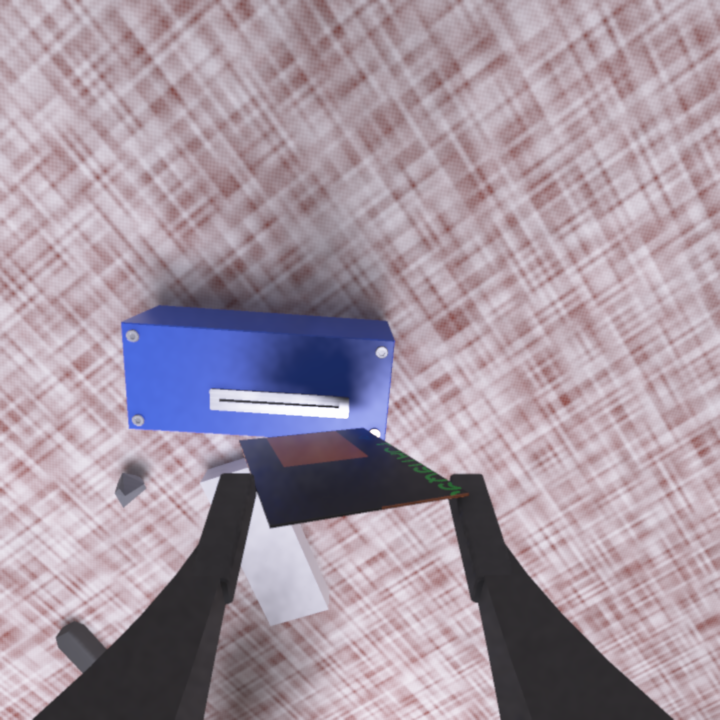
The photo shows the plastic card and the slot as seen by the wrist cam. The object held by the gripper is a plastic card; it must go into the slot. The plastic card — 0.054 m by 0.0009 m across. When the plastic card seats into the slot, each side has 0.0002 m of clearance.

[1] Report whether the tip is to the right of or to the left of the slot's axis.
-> right
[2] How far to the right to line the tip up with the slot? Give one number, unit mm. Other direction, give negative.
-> -14.0
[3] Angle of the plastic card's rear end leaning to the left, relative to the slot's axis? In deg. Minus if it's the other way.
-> -13.6
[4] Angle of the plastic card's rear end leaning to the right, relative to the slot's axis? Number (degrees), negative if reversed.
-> 13.6
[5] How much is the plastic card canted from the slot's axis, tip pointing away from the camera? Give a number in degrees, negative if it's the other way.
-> 17.0
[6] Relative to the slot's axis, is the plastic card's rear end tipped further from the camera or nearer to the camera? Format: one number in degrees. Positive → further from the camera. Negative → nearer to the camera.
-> -17.0
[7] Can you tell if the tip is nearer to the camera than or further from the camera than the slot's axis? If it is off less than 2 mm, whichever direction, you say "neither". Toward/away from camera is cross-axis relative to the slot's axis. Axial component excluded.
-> further
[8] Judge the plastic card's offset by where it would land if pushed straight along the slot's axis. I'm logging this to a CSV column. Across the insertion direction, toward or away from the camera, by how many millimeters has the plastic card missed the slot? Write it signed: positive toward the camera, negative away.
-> -3.4
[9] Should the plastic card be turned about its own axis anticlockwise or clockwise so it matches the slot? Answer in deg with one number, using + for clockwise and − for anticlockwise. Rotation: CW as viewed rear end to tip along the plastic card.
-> 3.4
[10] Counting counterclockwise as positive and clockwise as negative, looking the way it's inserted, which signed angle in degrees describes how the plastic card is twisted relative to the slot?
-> 3.4°
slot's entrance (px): [279, 403]
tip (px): [303, 434]
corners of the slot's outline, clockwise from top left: [222, 398], [336, 405], [336, 408], [222, 401]
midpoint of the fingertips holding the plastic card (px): [352, 484]
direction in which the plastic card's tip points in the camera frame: [-0.33, -0.07, 0.94]
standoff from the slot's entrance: 16.8 mm
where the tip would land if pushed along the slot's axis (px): [307, 418]
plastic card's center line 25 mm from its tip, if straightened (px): [297, 463]
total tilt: 21.6°
